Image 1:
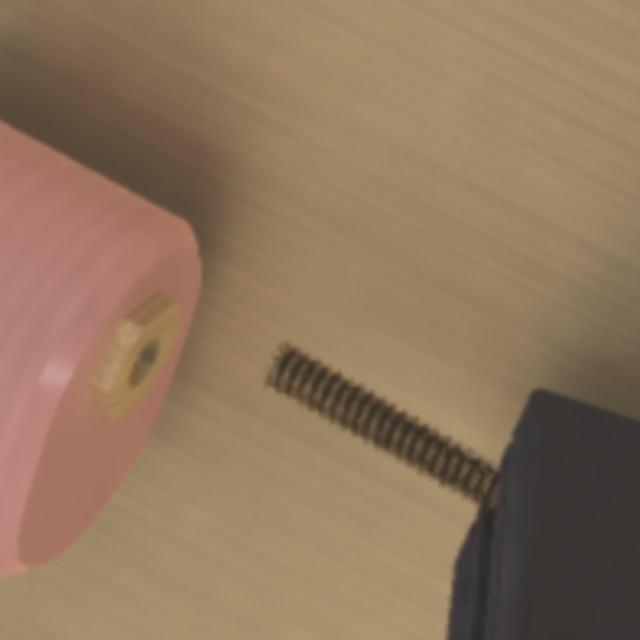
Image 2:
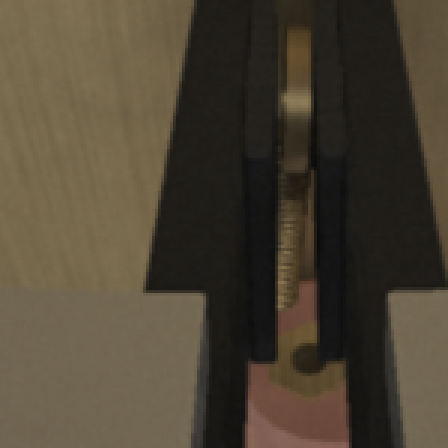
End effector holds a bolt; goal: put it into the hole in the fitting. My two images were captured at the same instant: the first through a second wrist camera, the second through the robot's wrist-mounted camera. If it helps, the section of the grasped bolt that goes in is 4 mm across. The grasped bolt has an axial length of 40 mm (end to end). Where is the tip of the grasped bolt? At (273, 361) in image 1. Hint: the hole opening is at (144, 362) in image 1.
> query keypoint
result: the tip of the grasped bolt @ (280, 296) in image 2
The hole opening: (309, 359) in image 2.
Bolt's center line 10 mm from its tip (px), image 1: (387, 427)
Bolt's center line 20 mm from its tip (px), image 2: (289, 187)
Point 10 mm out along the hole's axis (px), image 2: (309, 317)
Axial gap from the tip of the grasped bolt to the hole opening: 8.2 mm
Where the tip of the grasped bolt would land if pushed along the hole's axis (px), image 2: (281, 331)
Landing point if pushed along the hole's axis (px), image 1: (179, 310)
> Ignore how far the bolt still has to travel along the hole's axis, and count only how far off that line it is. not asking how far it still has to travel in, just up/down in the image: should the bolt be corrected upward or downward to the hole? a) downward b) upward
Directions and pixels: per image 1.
a
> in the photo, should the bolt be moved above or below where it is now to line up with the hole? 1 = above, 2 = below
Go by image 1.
2
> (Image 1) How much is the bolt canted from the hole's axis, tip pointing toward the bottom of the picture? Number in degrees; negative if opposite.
-1
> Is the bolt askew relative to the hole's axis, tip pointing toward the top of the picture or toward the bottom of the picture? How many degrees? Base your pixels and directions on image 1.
1 degree up
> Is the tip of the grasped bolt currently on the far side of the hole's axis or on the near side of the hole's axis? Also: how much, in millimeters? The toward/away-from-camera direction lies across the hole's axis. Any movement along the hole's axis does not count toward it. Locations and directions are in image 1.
1.3 mm to the far side
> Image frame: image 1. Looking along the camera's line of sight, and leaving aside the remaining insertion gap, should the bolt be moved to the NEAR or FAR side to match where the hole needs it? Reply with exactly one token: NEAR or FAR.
NEAR
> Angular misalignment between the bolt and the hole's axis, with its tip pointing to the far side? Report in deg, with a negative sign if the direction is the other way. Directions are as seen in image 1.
-4
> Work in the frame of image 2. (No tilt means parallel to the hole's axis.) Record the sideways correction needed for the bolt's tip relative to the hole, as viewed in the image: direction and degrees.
Right, 3°
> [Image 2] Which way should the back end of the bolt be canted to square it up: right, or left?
It should be canted left.
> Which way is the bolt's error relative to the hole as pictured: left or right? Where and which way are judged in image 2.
Left
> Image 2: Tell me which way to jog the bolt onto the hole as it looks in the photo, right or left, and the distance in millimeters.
Right, 3.1 millimeters
